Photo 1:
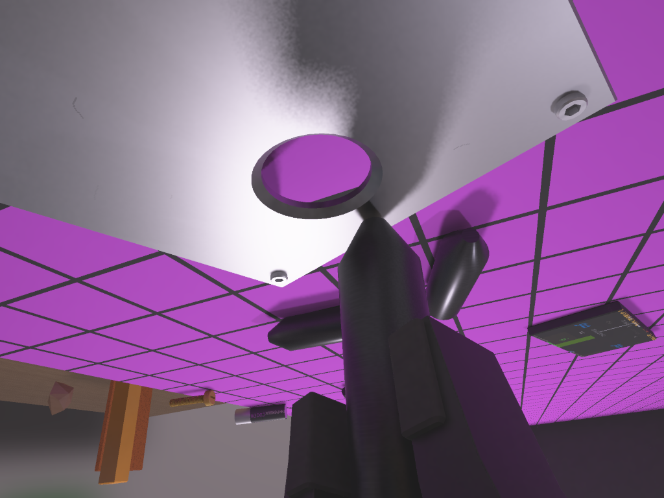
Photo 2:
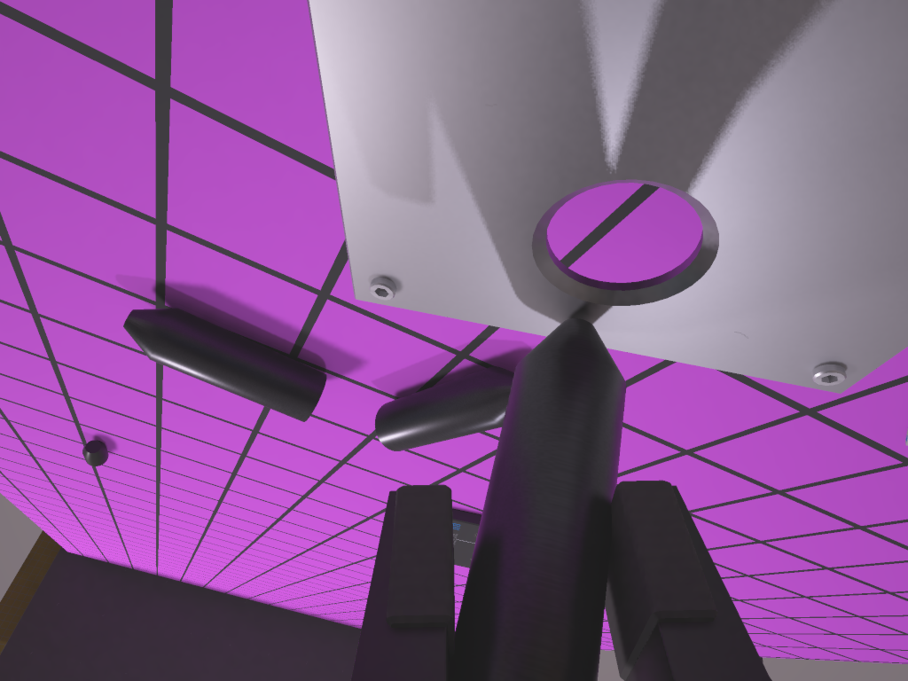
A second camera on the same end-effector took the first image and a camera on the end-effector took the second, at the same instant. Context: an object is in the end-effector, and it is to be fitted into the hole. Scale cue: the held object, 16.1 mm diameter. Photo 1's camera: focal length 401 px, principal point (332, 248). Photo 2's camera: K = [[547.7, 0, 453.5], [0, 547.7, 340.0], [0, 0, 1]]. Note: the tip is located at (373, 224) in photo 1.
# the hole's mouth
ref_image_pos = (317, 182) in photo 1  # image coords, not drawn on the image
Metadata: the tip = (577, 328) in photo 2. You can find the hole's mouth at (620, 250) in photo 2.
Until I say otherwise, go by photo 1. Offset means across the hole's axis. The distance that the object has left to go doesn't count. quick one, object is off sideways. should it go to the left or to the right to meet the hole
to the left
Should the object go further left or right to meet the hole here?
left
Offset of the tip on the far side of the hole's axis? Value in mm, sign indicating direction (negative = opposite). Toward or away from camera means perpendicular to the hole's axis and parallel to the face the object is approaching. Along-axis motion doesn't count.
+14
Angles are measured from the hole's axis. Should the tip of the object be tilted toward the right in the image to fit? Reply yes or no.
no
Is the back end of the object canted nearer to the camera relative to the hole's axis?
No
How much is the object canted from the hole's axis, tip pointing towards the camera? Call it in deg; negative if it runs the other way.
+2
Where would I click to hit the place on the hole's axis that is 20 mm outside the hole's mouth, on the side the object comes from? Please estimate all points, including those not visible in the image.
(327, 284)
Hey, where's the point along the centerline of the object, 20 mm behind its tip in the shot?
(384, 318)
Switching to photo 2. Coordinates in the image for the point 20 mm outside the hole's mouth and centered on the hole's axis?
(615, 383)
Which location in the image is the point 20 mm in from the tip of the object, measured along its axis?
(558, 446)
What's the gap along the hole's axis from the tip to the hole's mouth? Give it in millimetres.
1 mm
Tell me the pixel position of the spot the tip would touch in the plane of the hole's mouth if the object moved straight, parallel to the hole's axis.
(578, 322)
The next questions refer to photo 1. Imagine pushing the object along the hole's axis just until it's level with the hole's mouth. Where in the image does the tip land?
(372, 219)
